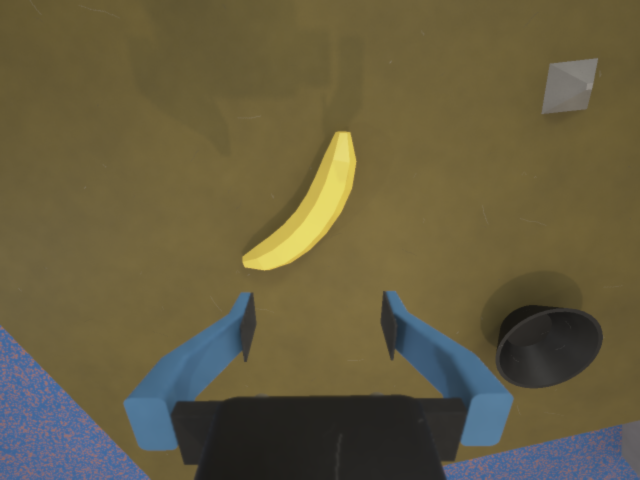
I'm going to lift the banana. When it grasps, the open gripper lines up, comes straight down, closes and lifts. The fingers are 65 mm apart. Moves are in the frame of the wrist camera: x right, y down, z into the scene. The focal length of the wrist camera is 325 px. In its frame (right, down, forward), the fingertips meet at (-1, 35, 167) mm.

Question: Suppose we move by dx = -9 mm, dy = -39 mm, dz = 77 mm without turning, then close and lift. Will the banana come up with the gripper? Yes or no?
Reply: No
